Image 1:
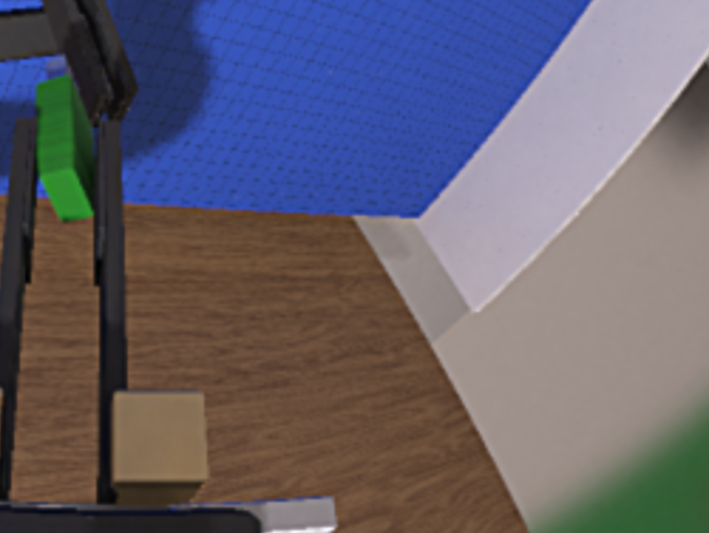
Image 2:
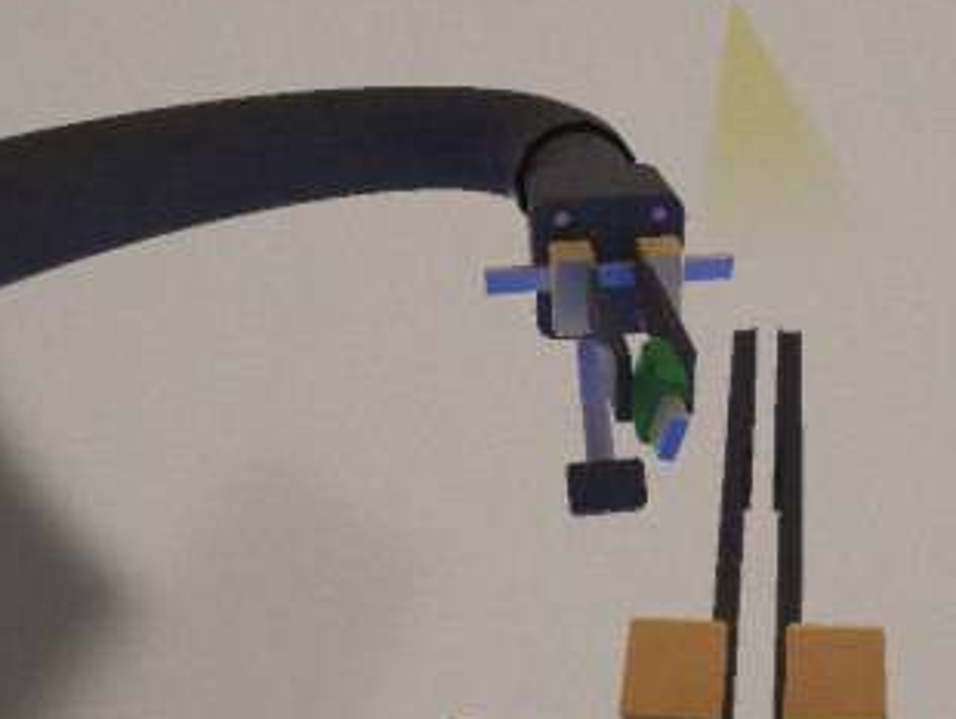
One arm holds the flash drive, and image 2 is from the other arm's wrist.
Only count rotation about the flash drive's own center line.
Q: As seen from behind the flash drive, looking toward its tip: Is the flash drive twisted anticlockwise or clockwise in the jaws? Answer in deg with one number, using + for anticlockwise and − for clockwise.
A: 19.0
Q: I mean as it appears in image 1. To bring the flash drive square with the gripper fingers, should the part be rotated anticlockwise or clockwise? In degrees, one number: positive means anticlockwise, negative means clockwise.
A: -19.0
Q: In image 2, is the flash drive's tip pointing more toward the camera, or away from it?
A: Toward
